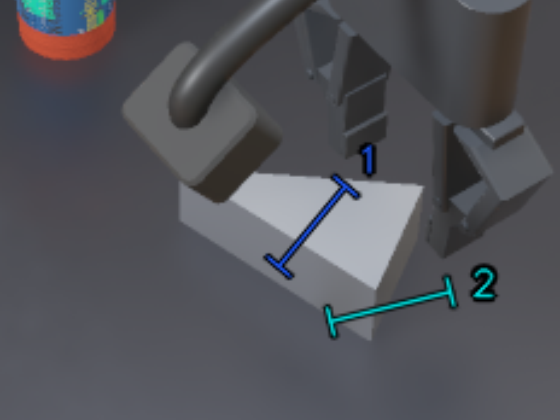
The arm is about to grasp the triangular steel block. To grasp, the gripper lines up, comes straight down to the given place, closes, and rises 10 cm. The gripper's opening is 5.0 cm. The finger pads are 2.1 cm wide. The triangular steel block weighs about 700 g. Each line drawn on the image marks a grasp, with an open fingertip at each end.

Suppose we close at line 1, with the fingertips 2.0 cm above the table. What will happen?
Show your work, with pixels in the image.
Open fingertips: (278, 266) and (345, 186)
Way in: clear.
The fingers overlap it by 1.3 cm from their tips.
Width at the pads: 4.0 cm
Once gripped, the pads press on it about 15° from head-on.
Weight: about 700 g
Center of mass: (323, 240), 0.6 cm horizontally from the middle of where it's gripped
The pads can hold that.
Answer: It's held firmly, and lifts cleanly.
